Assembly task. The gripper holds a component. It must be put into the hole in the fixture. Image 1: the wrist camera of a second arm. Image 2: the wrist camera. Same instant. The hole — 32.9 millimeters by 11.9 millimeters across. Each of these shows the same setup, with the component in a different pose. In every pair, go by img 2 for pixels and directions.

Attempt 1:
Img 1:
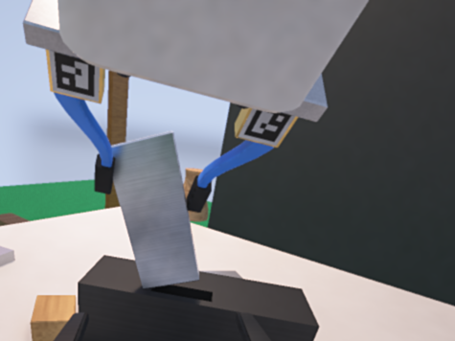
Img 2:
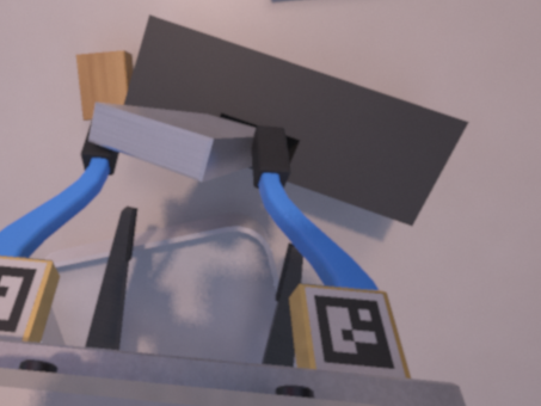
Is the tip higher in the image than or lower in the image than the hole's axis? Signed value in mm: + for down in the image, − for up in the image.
-2.1
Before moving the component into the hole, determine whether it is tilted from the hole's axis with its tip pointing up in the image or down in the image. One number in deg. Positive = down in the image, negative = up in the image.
3.8
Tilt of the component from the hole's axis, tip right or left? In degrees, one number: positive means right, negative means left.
18.4
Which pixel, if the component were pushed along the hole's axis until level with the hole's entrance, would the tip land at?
(239, 135)
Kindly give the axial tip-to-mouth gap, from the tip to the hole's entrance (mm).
4.9

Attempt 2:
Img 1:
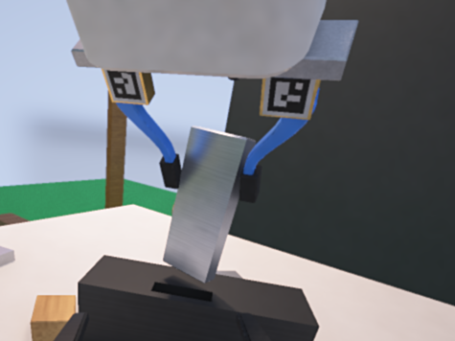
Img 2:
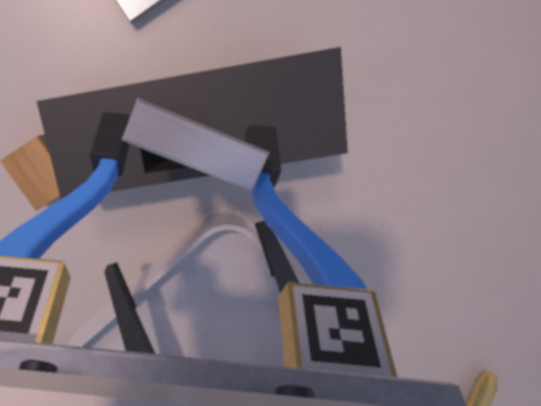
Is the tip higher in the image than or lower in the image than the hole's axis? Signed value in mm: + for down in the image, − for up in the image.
-11.1
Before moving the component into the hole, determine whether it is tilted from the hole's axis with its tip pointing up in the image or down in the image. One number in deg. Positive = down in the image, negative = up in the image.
1.0
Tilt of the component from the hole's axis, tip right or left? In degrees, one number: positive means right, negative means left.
-4.8
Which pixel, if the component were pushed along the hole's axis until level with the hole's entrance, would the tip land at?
(176, 127)
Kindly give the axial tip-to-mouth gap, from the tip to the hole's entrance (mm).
7.8
